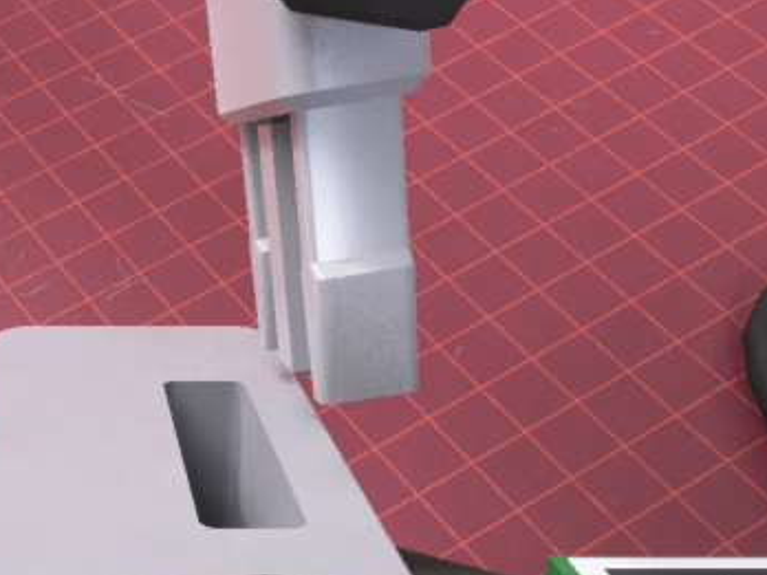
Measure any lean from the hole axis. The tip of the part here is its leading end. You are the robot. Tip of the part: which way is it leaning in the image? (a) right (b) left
a
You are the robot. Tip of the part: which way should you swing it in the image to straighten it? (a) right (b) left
b
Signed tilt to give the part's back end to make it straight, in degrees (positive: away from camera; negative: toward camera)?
-6.1°
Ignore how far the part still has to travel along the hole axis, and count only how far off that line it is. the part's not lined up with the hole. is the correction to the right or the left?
to the left
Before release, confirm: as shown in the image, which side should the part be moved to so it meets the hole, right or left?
Left
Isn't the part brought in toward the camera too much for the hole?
No
